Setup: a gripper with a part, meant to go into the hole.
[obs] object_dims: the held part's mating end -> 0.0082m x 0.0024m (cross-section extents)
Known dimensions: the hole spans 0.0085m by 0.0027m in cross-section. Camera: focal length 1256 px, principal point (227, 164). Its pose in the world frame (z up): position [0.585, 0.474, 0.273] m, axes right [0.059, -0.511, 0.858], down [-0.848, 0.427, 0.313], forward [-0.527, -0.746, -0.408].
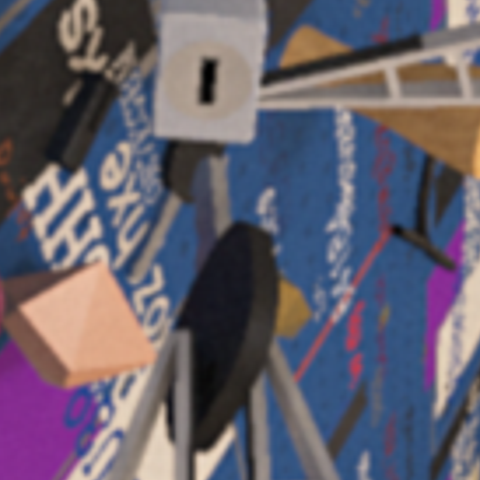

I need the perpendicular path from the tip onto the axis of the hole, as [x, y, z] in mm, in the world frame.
[9.6, 0.0, -0.1]
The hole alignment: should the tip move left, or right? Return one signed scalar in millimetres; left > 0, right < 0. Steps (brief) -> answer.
Tip at (205, 168), hole at (207, 81)
Gap along the axis ≈ 10.5 mm
Pushed straight in, it lands at (205, 133)
Its miss has a component of 2.9 px left
Scale that way ≈ 6.27 px/mm
Offset = 2.9 / 6.27 = 0.5 mm
=> -0.5
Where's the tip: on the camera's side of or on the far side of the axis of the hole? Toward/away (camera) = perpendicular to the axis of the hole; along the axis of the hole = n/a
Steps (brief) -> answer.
Tip at (205, 168), hole at (207, 81)
Gap along the axis ≈ 10.5 mm
Pushed straight in, it lands at (205, 133)
Its miss has a component of 52.6 px away from the camera
Scale that way ≈ 5.47 px/mm
Offset = 52.6 / 5.47 = 9.6 mm
=> Far side
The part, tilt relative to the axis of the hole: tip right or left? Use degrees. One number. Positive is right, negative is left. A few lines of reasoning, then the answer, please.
Tip at (205, 168)
50 mm back along its center line: (223, 397)
If it were straight, that would be at (206, 388)
The difference has a component of 17.1 px right
At about 8.26 px/mm, that's 17.1 / 8.26 = 2.1 mm
Its back end leans asin(2.1 / 50) = 2° that way, so its tip points left
=> -2
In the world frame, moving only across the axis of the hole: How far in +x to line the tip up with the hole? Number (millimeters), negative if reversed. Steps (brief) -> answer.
Move right ≈ 0.5 mm, along [0.06, -0.53, 0.85]
Move away from the camera ≈ -9.6 mm, along [-1.00, -0.03, 0.05]
x: 0.5 × 0.06 + -9.6 × -1.0 = 9.6 mm
=> +9.6
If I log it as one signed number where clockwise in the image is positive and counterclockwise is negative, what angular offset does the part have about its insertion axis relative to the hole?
19°
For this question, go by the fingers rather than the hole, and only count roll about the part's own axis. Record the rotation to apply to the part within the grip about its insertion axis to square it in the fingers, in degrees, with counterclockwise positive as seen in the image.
+25°
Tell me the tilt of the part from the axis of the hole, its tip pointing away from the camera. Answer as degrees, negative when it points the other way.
-2
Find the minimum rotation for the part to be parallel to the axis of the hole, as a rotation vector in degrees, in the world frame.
[-2, 1, -1]
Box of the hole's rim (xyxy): [197, 56, 218, 105]
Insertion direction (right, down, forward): [-0.02, -0.53, 0.85]
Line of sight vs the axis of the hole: 28°
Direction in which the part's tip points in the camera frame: [-0.06, -0.55, 0.83]
